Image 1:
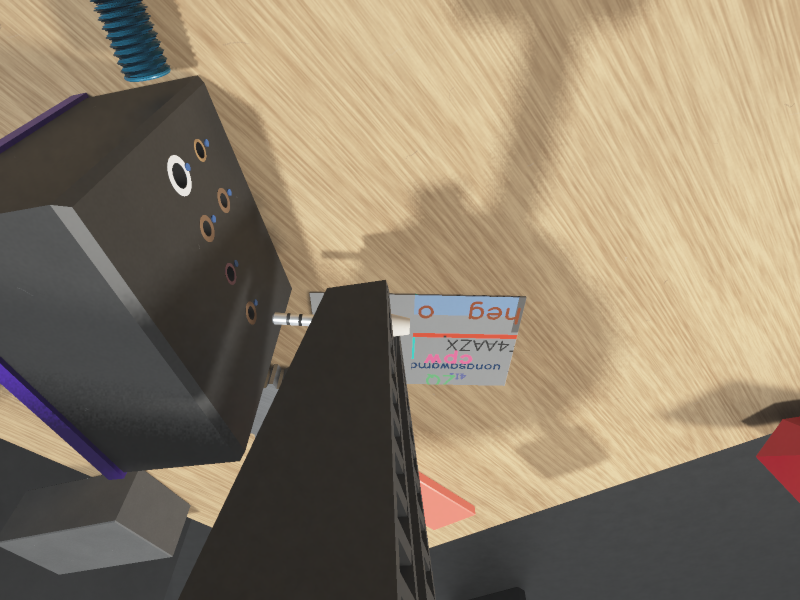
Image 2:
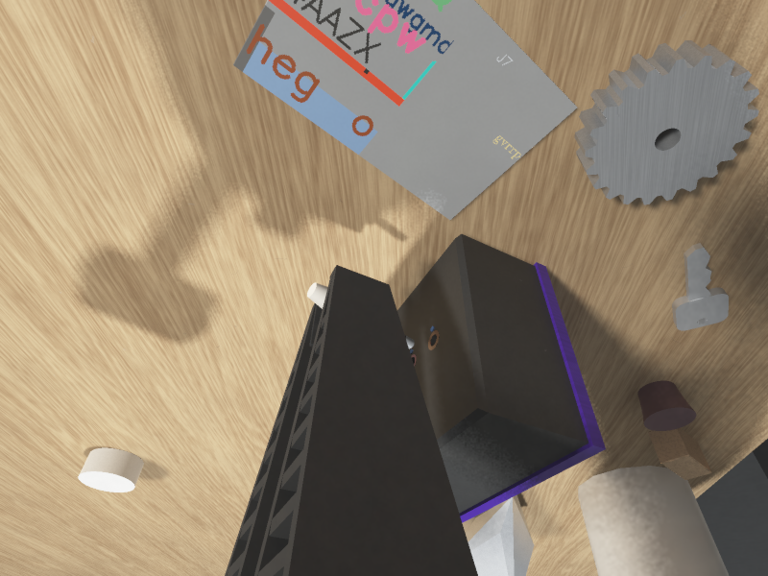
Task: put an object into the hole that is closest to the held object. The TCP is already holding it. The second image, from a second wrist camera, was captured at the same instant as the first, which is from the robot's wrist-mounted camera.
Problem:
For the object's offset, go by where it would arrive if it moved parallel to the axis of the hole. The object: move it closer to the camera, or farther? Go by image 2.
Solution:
Farther
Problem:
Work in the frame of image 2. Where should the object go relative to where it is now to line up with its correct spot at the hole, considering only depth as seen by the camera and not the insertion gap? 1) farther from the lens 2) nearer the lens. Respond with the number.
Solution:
1
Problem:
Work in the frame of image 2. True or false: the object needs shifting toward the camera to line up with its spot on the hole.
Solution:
False
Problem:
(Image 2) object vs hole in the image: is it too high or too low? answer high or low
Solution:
low
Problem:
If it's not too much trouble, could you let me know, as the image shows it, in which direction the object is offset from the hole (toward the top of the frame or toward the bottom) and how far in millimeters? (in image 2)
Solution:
Toward the bottom of the frame, 3.8 mm
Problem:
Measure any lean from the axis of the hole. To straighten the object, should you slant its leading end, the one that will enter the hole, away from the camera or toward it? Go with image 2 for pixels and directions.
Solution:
toward
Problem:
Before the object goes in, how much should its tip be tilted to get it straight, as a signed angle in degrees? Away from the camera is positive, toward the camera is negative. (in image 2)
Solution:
-11°
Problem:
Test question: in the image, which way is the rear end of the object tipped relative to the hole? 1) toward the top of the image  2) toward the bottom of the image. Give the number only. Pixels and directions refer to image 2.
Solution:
1
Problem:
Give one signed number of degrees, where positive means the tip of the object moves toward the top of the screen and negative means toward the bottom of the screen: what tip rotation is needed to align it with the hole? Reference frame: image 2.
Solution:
9
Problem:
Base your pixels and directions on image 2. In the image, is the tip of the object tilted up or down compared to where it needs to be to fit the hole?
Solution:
down
